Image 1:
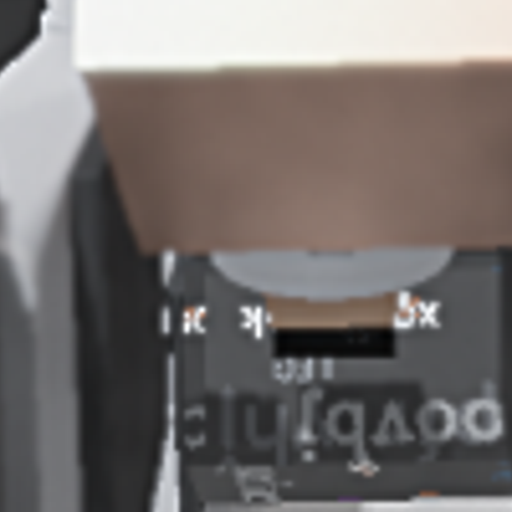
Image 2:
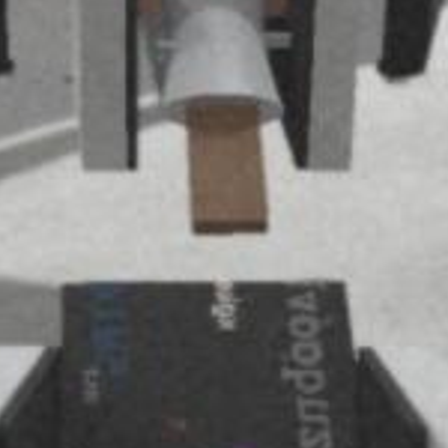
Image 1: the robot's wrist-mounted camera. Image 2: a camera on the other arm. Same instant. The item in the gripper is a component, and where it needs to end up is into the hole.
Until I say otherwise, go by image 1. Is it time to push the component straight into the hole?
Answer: Yes. It's lined up and straight, so slide it straight in.
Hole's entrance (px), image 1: (333, 339)
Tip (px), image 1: (332, 309)
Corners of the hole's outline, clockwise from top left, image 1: (271, 322), (395, 319), (396, 357), (272, 359)
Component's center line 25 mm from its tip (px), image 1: (331, 224)
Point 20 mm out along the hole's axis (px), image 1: (332, 281)
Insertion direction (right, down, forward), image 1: [0.01, 0.31, 0.95]
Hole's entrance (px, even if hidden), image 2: (236, 310)
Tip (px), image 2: (230, 228)
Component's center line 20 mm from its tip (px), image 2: (221, 101)
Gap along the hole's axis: 12 mm
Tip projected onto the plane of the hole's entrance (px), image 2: (236, 311)
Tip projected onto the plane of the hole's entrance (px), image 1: (333, 341)
